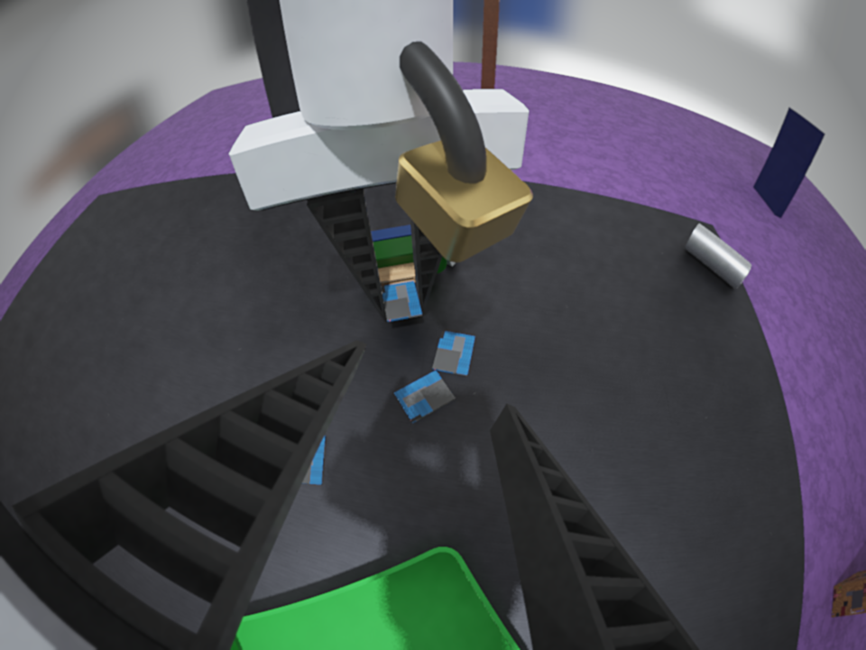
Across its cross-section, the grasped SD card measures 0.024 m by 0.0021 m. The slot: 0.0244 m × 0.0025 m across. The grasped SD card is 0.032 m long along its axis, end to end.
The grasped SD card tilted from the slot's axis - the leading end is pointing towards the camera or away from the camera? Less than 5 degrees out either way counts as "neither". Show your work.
Leading end at (397, 284)
30 mm back along its center line: (404, 315)
If it were straight, that would be at (404, 315)
The difference has a component of 0.0 px towards the camera
At about 0.9 px/mm, that's 0.0 / 0.9 = 0.0 mm
Its back end leans asin(0.0 / 30) = 0° that way
So: neither
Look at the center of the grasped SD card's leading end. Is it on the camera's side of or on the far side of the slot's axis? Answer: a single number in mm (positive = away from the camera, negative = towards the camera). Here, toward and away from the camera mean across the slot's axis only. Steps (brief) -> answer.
Leading end at (397, 284), slot at (397, 282)
Gap along the axis ≈ 2.2 mm
Pushed straight in, it lands at (397, 282)
Its miss has a component of 0.1 px towards the camera
Scale that way ≈ 0.93 px/mm
Offset = 0.1 / 0.93 = 0.1 mm
So: -0.1
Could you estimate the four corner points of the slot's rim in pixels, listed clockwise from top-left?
(380, 284), (413, 278), (413, 280), (381, 286)
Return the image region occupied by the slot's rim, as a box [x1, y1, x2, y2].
[380, 278, 413, 286]
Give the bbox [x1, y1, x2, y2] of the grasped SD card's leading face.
[381, 280, 413, 288]
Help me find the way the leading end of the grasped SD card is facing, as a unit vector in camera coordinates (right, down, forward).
[-0.21, -0.78, 0.58]
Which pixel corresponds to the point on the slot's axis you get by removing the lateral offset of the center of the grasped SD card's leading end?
(397, 284)
